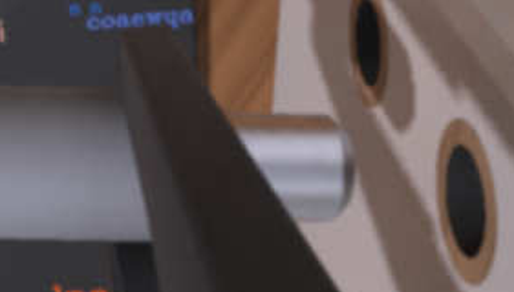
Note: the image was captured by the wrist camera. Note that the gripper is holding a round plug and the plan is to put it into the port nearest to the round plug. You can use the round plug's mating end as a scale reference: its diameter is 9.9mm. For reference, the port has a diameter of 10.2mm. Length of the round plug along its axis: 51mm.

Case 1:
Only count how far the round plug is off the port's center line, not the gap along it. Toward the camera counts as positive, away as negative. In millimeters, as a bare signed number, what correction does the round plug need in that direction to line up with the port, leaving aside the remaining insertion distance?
3
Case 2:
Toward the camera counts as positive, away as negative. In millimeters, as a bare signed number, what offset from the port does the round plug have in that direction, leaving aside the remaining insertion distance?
-3
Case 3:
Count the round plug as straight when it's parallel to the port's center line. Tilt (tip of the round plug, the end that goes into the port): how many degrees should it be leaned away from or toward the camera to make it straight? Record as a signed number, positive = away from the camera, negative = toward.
-2°
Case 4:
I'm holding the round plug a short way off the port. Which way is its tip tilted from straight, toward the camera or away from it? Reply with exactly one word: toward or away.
away
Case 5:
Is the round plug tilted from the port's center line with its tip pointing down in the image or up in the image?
Down
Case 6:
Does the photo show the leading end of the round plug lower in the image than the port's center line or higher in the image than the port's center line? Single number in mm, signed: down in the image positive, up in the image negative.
-3
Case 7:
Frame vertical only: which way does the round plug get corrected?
Toward the bottom
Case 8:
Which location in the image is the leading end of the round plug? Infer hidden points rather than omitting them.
[343, 168]
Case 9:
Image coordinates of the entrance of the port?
[465, 201]
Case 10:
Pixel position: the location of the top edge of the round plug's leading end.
[342, 131]
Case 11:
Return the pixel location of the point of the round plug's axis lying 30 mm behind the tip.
[21, 161]
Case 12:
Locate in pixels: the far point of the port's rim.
[445, 200]
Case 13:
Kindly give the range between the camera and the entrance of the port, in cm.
12.8 cm
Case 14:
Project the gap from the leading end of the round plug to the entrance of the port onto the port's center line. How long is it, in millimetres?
10 mm
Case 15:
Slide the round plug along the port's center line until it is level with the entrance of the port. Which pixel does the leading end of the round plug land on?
[449, 166]
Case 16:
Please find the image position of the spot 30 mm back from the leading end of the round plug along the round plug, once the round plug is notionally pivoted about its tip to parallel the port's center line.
[20, 175]
